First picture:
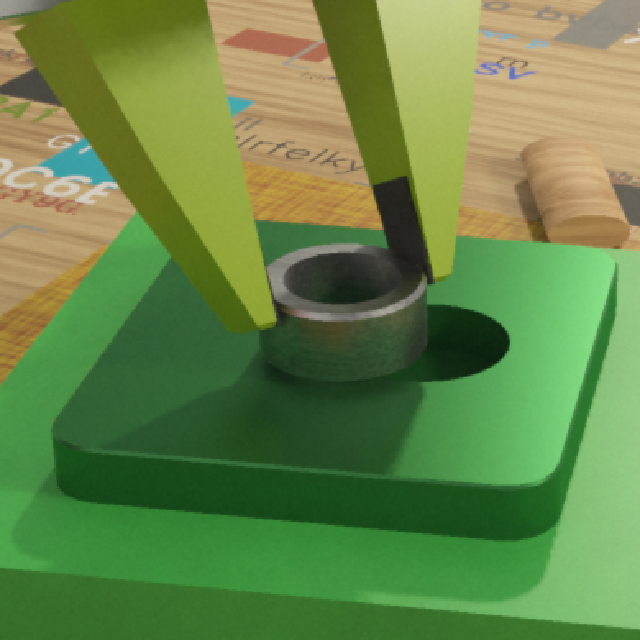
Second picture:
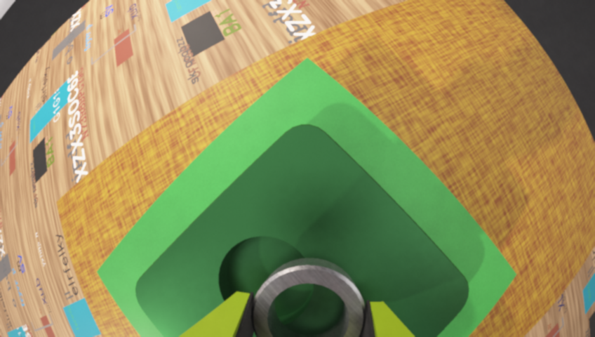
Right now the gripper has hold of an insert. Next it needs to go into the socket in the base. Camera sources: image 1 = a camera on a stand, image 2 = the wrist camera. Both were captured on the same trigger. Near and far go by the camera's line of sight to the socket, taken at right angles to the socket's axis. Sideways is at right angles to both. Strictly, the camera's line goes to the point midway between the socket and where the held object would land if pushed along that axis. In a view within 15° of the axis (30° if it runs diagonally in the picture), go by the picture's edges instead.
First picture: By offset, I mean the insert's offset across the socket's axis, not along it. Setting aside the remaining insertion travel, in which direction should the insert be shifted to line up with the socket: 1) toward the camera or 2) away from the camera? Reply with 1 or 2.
2
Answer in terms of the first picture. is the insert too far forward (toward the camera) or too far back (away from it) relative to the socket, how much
too far forward, 3 mm
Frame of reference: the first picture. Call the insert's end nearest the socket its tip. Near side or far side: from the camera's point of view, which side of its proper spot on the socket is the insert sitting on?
Near side
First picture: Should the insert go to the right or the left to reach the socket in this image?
The right
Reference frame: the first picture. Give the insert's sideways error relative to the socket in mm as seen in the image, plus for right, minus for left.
-17 mm
